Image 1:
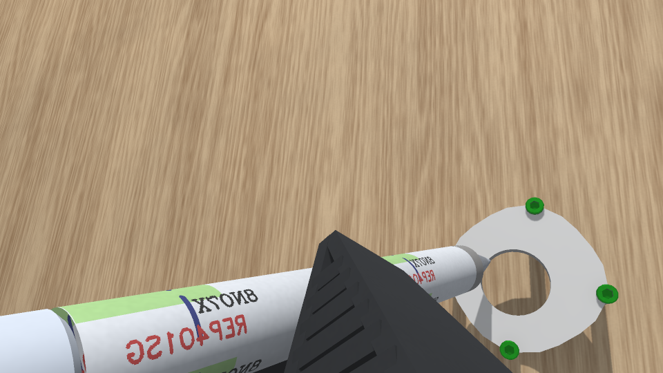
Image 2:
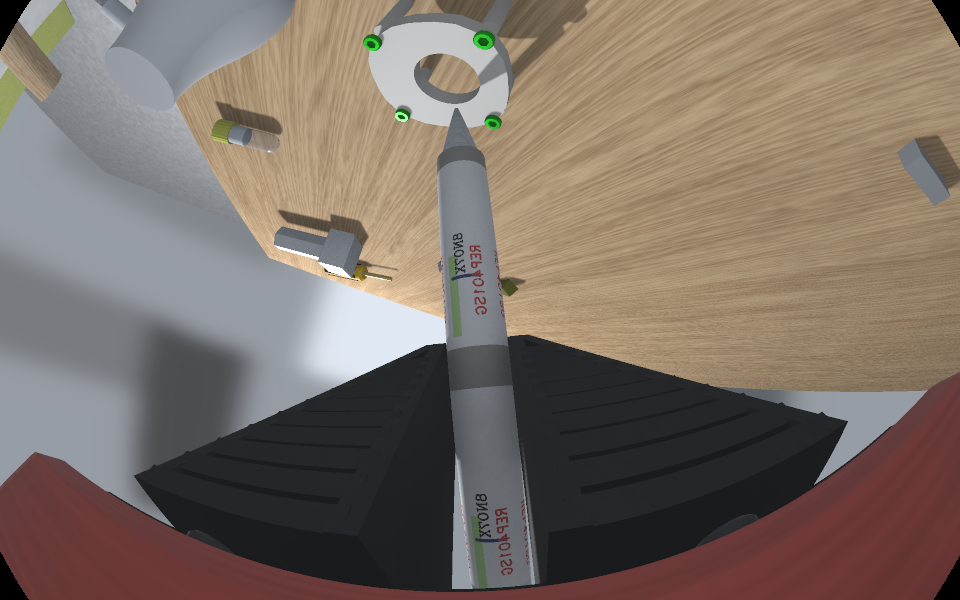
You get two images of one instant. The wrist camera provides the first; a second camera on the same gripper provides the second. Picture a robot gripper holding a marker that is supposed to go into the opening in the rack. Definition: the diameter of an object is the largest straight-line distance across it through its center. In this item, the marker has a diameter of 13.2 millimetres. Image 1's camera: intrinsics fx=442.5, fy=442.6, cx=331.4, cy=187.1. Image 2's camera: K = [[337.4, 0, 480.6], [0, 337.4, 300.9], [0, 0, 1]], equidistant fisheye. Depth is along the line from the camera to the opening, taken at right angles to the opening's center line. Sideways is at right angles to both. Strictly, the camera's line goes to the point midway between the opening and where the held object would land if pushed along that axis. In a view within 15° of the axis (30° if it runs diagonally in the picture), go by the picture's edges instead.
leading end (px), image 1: (488, 261)
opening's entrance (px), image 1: (514, 281)
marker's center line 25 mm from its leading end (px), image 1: (457, 269)
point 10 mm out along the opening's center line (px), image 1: (513, 278)
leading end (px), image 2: (456, 109)
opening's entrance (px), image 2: (446, 80)
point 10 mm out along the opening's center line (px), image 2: (435, 101)
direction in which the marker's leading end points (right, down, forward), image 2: [-0.09, -0.95, 0.29]
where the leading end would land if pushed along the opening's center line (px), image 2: (459, 101)
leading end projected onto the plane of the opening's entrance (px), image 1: (489, 262)
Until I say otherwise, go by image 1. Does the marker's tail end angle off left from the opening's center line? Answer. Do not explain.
yes
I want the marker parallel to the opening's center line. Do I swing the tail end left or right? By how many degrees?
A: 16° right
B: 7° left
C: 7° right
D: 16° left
A
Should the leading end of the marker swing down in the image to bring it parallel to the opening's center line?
yes
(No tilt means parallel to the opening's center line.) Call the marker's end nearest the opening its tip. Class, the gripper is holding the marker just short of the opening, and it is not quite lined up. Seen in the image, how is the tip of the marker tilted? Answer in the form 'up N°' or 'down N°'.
up 12°
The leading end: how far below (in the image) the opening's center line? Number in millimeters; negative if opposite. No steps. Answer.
-6
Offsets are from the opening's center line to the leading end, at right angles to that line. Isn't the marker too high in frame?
Yes
